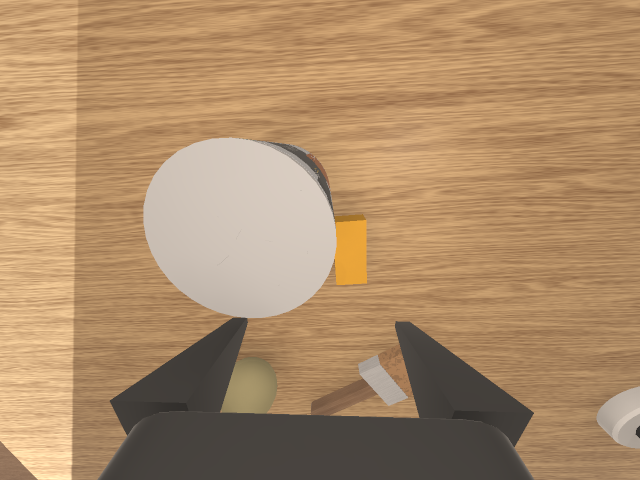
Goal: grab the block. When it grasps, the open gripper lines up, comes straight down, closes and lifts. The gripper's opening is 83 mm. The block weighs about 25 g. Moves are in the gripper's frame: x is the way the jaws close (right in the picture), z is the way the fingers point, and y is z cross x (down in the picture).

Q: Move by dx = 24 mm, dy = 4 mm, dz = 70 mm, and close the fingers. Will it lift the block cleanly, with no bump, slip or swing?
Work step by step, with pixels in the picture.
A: Open fingertips: (301, 266) and (398, 268)
Their height above the table: 20 mm
Way in: clear.
Between the pads: nothing. They close 3 mm short of it.
Answer: No.
